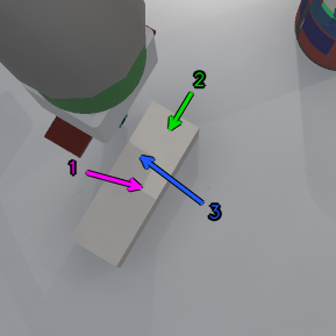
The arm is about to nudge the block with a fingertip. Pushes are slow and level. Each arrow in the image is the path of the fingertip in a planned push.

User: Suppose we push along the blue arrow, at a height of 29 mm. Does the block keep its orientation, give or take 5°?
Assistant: No.
